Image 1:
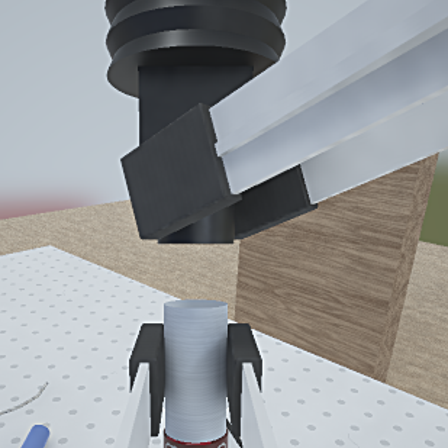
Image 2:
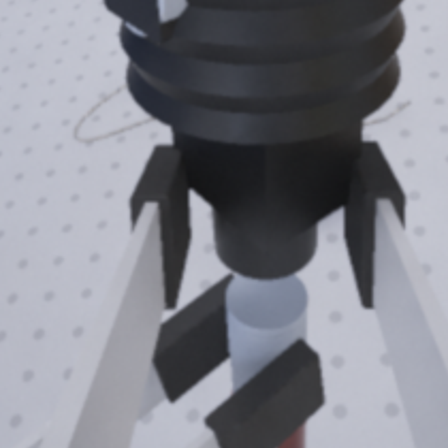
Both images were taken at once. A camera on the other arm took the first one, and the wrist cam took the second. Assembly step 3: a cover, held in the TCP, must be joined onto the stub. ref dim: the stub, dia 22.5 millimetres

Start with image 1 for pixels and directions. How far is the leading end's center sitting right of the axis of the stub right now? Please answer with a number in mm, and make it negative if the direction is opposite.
0.0
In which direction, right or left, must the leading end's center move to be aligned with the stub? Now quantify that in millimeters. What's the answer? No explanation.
0.0 mm
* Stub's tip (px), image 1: (195, 303)
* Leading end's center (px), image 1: (195, 243)
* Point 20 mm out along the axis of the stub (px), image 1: (195, 246)
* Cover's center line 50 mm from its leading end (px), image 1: (195, 90)
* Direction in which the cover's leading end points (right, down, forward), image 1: [0.00, 0.99, 0.15]
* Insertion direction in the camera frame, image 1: [0.00, 0.99, 0.15]
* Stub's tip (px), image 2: (266, 296)
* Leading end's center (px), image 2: (265, 241)
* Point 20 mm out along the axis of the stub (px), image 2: (265, 244)
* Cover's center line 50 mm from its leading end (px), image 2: (262, 74)
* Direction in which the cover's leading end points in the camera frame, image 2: [0.04, 0.81, 0.58]
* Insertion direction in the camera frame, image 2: [0.04, 0.81, 0.58]
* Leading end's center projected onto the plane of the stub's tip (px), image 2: (266, 296)
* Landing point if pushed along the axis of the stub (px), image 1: (195, 303)
